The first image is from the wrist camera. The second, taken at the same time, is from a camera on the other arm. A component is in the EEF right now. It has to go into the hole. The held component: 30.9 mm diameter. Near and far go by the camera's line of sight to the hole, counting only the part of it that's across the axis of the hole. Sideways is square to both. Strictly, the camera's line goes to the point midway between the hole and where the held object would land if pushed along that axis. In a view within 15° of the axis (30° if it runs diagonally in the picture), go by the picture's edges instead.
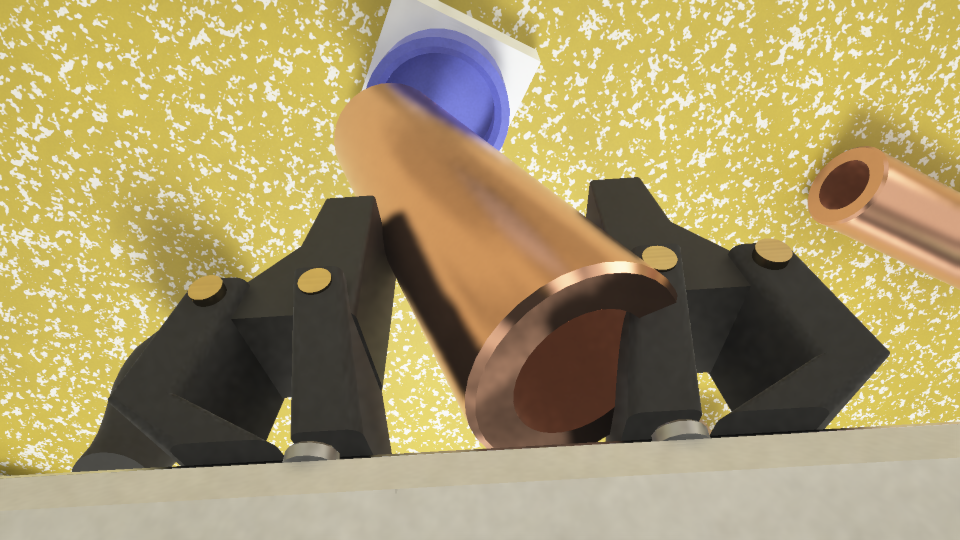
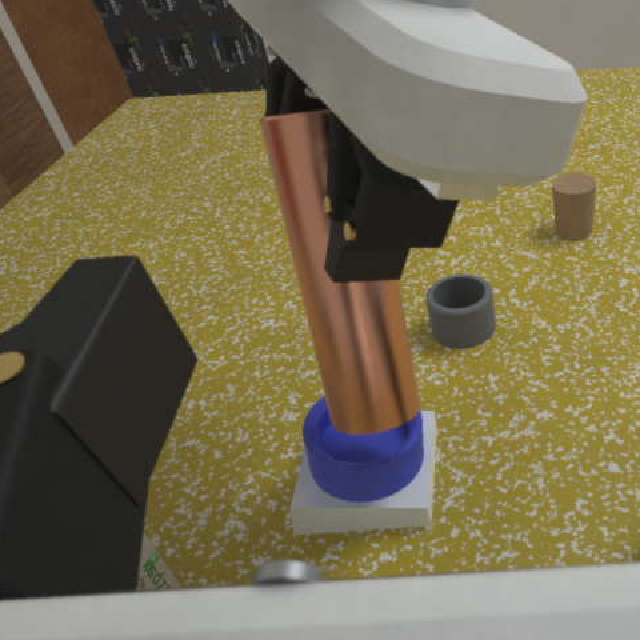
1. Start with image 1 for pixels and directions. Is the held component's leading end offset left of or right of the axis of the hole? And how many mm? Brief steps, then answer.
Tip at (391, 141), hole at (437, 116)
Gap along the axis ≈ 16.0 mm
Pushed straight in, it lands at (398, 124)
Its miss has a component of 34.2 px left
Scale that way ≈ 3.4 px/mm
Offset = 34.2 / 3.4 = 10.1 mm
=> left, 10.1 mm
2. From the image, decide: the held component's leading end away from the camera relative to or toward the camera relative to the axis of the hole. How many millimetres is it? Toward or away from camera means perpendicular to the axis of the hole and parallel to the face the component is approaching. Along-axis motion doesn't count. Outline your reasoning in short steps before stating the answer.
Image 1: tip at (391, 141), hole at (437, 116)
Image 2: tip at (376, 412), hole at (363, 423)
Let g be the gap along the axis, d the offset away from image 1's camera, and s the offset to the right in image 1
s ≈ -10.1 mm
In image 1 it looks 9.4 mm out along the axis: 0.27 g + 0.96 d + 0.11 s = 9.4
In image 2 it looks 3.1 mm out along the axis: 0.69 g - 0.1 d + 0.72 s = 3.1
Solving: g = 16.0 mm, d = 6.5 mm
=> away, 6.5 mm
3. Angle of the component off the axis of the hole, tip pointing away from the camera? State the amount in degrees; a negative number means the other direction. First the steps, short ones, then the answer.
Tip at (391, 141)
50 mm back along its center line: (451, 214)
If it were straight, that would be at (358, 222)
The difference has a component of 29.2 px toward the camera
At about 4.55 px/mm, that's 29.2 / 4.55 = 6.4 mm
Its rear end leans asin(6.4 / 50) = 7° that way, so its tip points away from the camera
=> 7
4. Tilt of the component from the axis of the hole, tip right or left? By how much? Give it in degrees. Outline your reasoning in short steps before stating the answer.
Tip at (391, 141)
50 mm back along its center line: (451, 214)
If it were straight, that would be at (358, 222)
The difference has a component of 86.7 px right
At about 5.16 px/mm, that's 86.7 / 5.16 = 16.8 mm
Its rear end leans asin(16.8 / 50) = 20° that way, so its tip points left
=> left, 20°
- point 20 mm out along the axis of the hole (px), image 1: (432, 136)
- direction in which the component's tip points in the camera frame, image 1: [-0.37, -0.49, 0.79]
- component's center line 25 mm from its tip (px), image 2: (362, 345)
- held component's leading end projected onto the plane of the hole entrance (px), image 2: (379, 443)
